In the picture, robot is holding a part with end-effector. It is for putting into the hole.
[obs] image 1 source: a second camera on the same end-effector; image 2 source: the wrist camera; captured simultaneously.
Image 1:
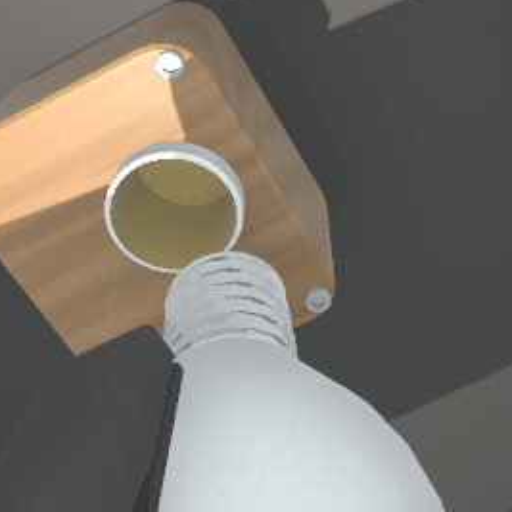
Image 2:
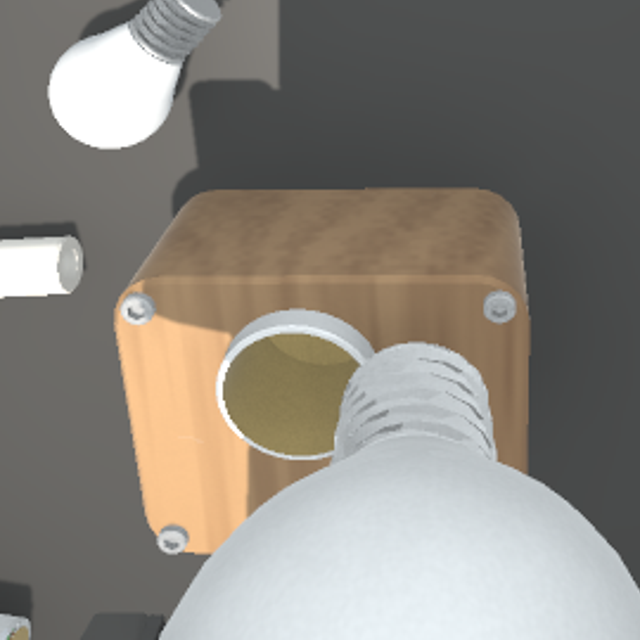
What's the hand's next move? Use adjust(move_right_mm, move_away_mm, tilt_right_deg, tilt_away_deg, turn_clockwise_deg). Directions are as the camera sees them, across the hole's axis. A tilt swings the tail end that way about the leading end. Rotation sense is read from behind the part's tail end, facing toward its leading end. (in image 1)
adjust(-14.2, -15.7, -7, 1, 0)
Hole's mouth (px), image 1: (173, 215)
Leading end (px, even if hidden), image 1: (226, 299)
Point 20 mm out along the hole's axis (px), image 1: (156, 275)
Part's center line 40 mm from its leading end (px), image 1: (235, 467)
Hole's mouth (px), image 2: (297, 396)
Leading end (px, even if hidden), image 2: (415, 405)
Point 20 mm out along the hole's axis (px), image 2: (271, 483)
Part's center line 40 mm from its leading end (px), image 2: (413, 594)
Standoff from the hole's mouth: 3.5 mm
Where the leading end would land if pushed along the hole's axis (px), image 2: (416, 392)
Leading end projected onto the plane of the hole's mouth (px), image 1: (227, 289)
